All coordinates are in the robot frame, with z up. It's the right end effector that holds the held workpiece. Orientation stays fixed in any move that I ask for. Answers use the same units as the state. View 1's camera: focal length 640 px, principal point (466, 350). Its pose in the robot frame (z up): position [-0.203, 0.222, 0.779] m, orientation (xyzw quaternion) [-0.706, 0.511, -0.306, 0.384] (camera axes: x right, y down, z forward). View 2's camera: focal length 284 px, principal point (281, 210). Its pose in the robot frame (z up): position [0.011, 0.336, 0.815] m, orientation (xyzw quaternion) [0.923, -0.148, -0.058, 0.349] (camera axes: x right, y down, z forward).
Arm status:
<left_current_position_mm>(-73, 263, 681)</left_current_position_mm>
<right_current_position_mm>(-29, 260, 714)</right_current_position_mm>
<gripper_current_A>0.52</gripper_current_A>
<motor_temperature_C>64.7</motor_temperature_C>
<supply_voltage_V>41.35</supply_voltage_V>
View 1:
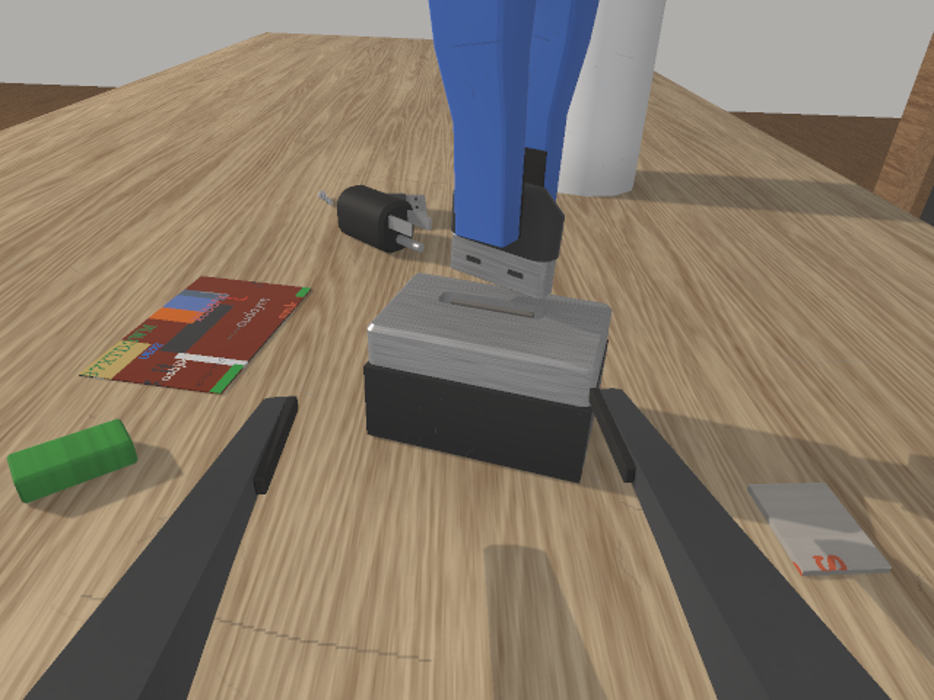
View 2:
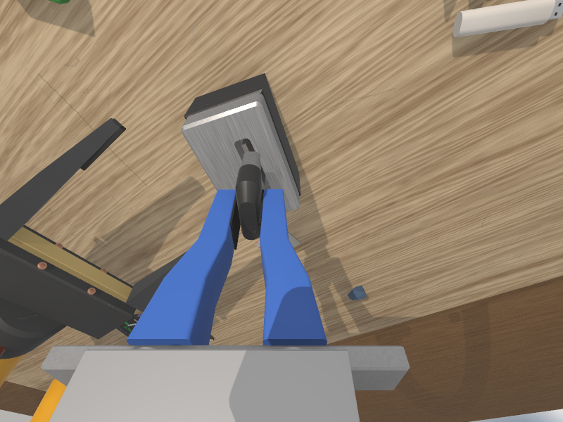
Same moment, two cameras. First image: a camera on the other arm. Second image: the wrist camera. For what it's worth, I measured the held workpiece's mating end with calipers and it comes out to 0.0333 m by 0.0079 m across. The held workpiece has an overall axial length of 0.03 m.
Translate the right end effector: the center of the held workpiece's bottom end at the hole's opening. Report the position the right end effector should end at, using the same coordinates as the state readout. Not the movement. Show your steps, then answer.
Now at (-29, 260, 714)
Move by (0, 2, -9)
x: -29 + 0 = -29
y: 260 + 2 = 262
z: 714 - 9 = 705
Answer: (-29, 262, 705)
